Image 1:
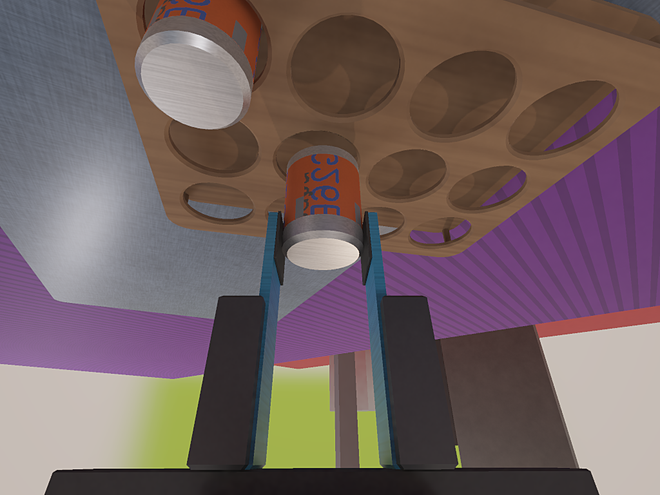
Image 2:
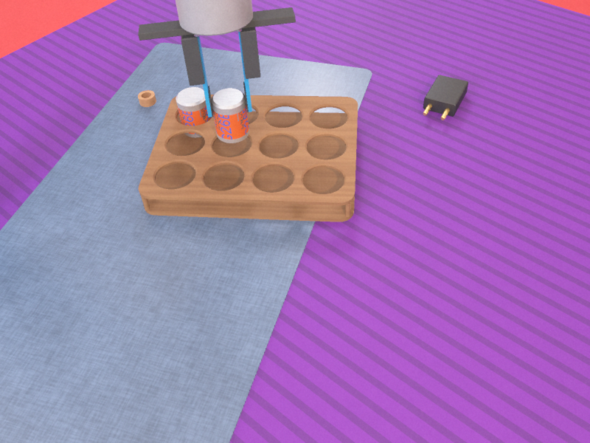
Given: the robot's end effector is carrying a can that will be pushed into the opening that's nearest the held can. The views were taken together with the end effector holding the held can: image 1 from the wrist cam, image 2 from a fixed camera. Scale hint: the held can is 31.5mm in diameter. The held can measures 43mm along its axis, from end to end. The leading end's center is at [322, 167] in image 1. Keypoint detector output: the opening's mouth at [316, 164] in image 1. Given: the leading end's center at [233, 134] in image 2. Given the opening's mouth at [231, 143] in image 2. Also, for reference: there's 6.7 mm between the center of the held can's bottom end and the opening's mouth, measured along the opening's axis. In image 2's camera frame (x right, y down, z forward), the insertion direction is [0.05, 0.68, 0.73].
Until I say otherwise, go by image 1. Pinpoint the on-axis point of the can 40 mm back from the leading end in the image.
[323, 247]
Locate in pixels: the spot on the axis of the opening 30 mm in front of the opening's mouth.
[316, 218]
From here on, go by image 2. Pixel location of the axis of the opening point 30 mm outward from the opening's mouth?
[227, 118]
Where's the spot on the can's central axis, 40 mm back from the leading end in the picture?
[228, 100]
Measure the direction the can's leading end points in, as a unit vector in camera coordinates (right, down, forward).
[0.04, 0.68, 0.73]
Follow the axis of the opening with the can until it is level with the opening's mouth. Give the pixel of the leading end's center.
[234, 139]
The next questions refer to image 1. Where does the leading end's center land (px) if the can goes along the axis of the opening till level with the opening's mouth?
[322, 156]
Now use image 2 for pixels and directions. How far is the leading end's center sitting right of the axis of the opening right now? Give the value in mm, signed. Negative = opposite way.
+3
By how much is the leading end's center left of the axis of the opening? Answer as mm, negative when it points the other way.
-3
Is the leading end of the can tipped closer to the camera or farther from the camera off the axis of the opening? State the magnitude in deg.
farther, 0.2°
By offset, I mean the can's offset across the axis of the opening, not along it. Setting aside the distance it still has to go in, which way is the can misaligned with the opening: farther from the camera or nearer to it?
Farther
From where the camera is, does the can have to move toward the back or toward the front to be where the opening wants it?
front
